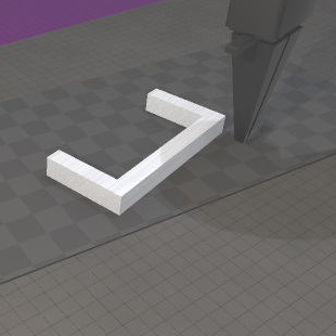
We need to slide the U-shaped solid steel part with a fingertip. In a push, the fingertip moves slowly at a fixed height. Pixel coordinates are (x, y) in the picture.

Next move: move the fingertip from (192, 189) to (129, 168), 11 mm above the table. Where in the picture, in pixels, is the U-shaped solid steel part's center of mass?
(153, 150)

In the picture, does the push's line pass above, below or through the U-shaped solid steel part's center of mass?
Below it

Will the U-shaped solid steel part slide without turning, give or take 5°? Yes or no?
No
